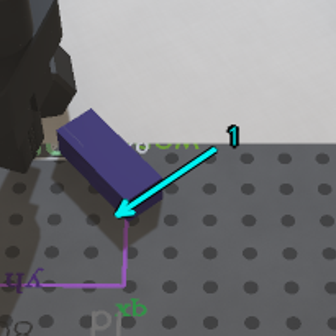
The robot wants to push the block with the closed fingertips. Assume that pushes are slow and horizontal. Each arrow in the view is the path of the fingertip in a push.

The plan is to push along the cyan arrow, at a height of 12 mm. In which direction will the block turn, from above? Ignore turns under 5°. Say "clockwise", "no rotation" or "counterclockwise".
clockwise
